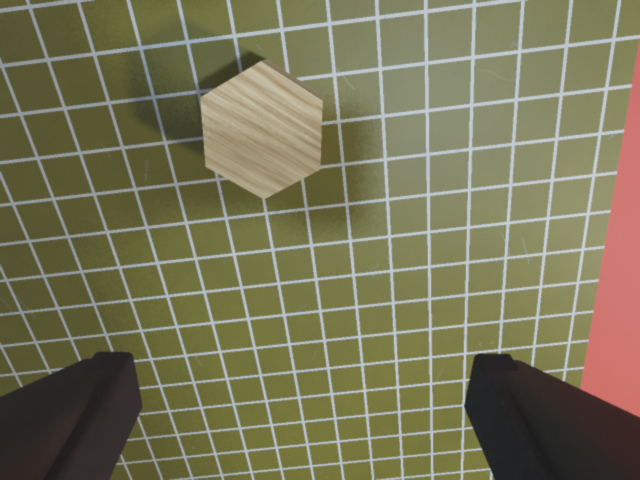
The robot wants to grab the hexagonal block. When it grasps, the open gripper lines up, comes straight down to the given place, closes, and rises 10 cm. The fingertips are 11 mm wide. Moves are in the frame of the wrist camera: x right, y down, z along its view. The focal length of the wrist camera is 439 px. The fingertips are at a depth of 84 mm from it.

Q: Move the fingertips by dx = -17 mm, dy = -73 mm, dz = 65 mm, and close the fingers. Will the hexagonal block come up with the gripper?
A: Yes

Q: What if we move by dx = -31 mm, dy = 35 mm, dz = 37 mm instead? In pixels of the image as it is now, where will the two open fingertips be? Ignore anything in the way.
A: (83, 465) and (313, 464)

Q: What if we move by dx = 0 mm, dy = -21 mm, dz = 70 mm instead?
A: (221, 255) and (401, 257)
